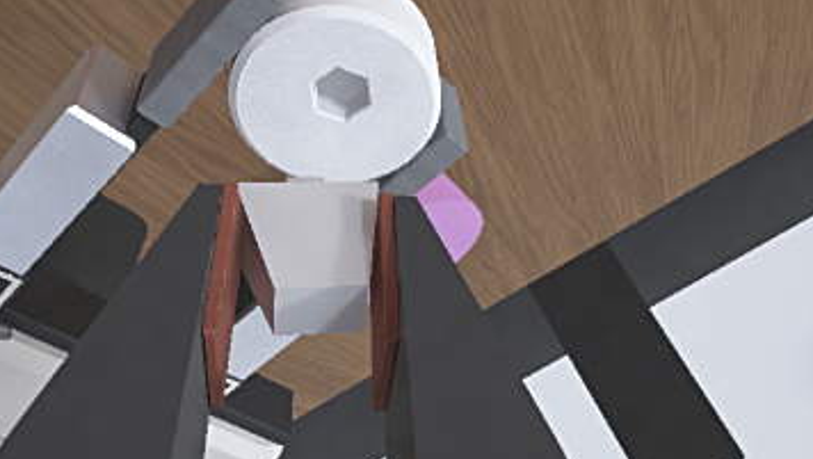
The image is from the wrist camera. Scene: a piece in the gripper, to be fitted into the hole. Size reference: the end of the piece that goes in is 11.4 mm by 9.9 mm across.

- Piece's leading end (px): [303, 201]
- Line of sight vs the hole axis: 34°
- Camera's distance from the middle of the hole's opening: 16.0 cm
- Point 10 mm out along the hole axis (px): [341, 126]
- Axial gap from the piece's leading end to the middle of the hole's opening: 29 mm
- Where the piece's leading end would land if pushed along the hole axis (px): [308, 103]
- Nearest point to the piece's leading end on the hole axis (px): [341, 192]
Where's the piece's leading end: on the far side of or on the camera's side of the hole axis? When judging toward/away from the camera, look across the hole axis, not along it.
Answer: Far side
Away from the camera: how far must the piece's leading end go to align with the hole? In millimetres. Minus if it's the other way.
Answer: -2
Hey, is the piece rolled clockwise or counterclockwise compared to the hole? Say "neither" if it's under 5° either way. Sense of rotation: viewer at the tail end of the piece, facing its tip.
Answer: Counterclockwise
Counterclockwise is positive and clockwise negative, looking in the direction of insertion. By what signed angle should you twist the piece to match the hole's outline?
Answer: -18°
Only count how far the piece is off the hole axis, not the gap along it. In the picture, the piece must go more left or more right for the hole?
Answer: More right
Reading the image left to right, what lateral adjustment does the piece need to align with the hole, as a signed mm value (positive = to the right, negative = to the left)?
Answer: +6 mm
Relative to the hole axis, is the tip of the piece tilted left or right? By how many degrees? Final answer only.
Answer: Left, 7°
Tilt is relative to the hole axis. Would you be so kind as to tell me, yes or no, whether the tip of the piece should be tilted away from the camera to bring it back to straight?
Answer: No
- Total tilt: 11°
